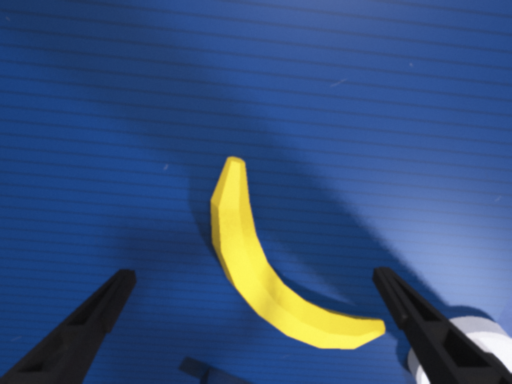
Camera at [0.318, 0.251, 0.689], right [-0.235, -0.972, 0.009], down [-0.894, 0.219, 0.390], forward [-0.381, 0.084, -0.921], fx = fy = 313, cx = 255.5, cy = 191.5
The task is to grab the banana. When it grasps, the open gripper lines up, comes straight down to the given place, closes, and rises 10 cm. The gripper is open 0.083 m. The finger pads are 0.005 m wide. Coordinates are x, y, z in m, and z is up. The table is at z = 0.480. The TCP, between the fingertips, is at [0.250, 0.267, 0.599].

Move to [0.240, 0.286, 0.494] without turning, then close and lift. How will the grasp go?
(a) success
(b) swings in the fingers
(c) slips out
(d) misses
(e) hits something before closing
c

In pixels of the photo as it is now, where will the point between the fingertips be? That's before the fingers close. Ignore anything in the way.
[230, 194]

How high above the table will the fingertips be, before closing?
0.014 m
